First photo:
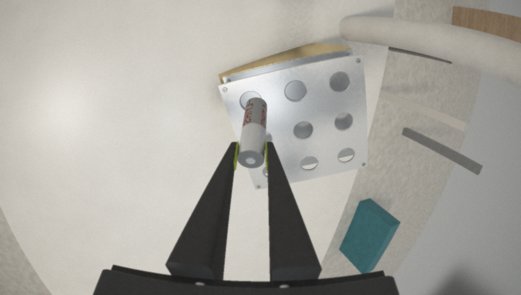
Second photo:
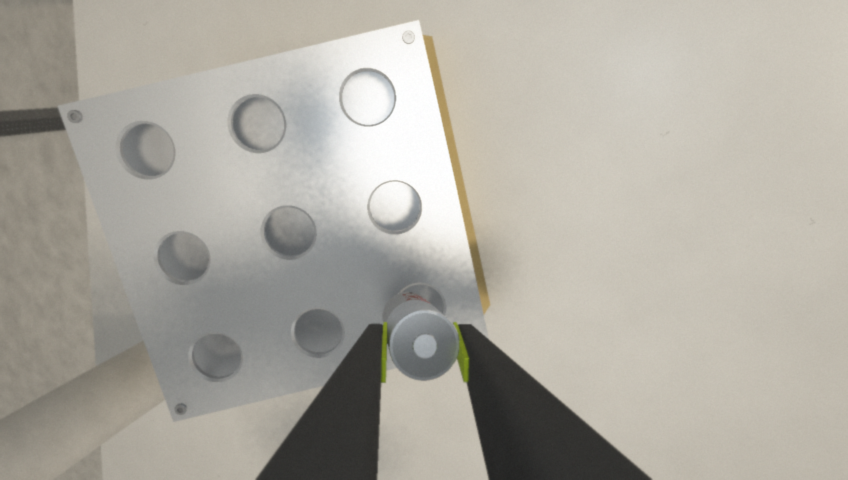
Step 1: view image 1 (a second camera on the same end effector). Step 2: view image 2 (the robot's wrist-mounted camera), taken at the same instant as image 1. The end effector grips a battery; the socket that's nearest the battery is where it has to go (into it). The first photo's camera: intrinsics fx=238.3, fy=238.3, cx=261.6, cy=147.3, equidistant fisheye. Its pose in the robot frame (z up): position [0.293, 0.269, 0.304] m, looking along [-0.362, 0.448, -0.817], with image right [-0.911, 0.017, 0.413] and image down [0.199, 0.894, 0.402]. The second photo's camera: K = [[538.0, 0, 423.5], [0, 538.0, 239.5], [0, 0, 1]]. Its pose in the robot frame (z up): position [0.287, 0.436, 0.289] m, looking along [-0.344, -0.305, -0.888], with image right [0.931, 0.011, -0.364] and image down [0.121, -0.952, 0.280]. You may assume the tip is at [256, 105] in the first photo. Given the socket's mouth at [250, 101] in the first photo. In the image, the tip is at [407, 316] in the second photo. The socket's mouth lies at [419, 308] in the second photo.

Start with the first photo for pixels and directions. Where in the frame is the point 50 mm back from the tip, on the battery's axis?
[252, 141]
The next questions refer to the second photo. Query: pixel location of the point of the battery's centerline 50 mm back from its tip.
[418, 334]
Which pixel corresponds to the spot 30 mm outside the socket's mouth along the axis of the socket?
[423, 333]
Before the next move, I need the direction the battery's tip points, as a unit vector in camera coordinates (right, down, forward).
[-0.10, 0.02, 0.99]
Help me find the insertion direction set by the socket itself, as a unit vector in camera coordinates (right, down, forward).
[-0.06, -0.20, 0.98]
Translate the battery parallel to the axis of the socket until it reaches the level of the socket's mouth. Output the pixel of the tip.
[406, 308]
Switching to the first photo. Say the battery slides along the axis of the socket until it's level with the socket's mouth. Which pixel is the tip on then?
[256, 101]
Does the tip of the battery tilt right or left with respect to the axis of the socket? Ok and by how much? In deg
right, 1°
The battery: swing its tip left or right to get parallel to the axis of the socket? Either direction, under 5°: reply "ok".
ok
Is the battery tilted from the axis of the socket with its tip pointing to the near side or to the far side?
near side
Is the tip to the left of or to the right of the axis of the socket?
right
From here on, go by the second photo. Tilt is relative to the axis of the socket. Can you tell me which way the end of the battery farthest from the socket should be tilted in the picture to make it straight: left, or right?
Left
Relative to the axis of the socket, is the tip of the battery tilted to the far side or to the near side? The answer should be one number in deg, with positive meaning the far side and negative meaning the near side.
+12
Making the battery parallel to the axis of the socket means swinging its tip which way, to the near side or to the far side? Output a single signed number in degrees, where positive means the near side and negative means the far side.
+12
